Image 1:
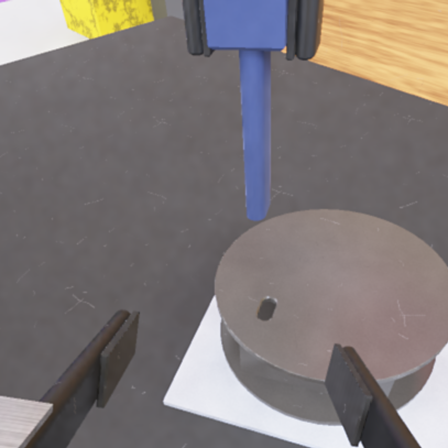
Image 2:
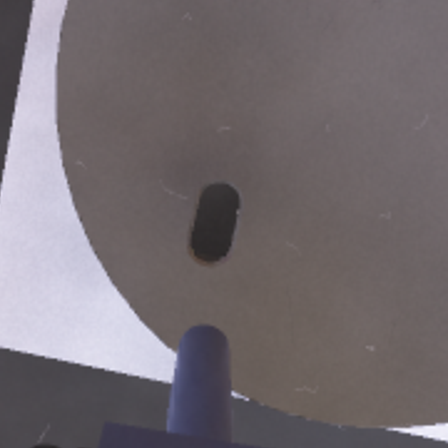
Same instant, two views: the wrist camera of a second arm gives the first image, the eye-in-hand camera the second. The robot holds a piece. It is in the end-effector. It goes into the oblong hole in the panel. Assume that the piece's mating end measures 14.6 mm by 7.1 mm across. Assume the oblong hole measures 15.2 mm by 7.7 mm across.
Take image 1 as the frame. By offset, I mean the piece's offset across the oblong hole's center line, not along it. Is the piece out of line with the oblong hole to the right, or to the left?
left

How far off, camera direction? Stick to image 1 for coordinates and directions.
9.7 mm too close to the camera.

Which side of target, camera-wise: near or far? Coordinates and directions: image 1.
Near.

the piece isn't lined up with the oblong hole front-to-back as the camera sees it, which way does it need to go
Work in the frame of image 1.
back, away from the camera
